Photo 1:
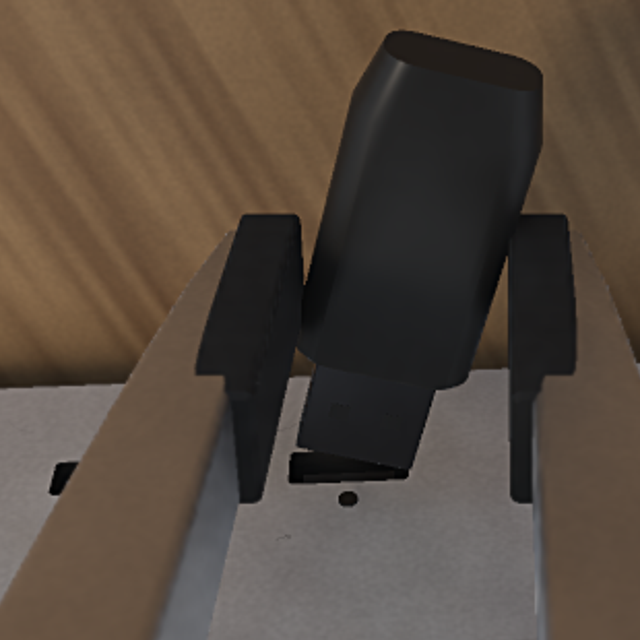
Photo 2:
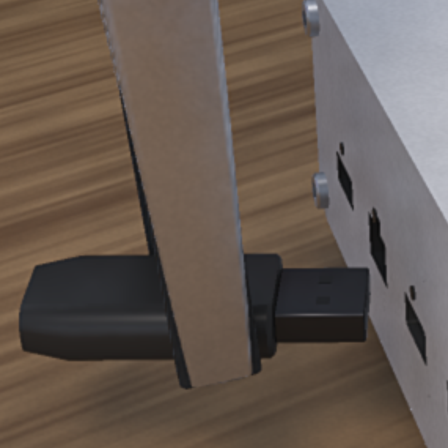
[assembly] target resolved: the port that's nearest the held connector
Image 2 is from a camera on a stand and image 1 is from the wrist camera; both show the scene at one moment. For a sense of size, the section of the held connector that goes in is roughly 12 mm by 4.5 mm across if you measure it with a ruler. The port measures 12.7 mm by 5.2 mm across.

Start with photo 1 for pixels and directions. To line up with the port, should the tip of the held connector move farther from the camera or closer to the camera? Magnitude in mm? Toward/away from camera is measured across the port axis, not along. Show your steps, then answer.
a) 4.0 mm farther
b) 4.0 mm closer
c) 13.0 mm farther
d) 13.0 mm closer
Photo 1: tip at (355, 446), port at (348, 465)
Photo 2: tip at (368, 304), port at (415, 328)
Let g be the gap along the axis, d the offset away from photo 1's camera, and s the offset to the right in photo 1
s ≈ 0.8 mm
In photo 1 it looks 1.9 mm out along the axis: 0.76 g + 0.65 d = 1.9
In photo 2 it looks -4.0 mm across the axis (down is positive): 0.9 d - 0.45 s = -4.0
Solving: g = 6.0 mm, d = -4.0 mm
Answer: a
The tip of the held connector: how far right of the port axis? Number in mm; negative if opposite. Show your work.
Tip at (355, 446), port at (348, 465)
Gap along the axis ≈ 6.1 mm
Pushed straight in, it lands at (357, 491)
Its miss has a component of 7.3 px right
Scale that way ≈ 9.55 px/mm
Offset = 7.3 / 9.55 = 0.8 mm
Answer: 0.8
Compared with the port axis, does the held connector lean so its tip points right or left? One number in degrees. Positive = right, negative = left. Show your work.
Tip at (355, 446)
30 mm back along its center line: (424, 201)
If it were straight, that would be at (341, 193)
The difference has a component of 81.8 px right
At about 10.84 px/mm, that's 81.8 / 10.84 = 7.5 mm
Its rear end leans asin(7.5 / 30) = 14° that way, so its tip points left
Answer: -14
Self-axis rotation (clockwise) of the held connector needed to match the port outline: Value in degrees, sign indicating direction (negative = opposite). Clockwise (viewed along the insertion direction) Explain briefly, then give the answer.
Across its tip, its midline runs from (297, 434) to (412, 457)
Matched to the port, that would run from (297, 436) to (412, 454)
So it's rolled about 4° clockwise
Answer: -4
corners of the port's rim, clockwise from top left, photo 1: (290, 452), (407, 447), (408, 479), (287, 484)
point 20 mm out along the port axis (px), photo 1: (340, 311)
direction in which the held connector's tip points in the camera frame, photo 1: [-0.26, 0.84, 0.47]
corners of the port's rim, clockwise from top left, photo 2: (404, 290), (425, 333), (426, 367), (405, 323)
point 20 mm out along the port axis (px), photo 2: (267, 349)
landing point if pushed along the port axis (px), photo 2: (412, 298)
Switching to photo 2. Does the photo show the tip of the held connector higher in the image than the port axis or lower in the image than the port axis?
higher
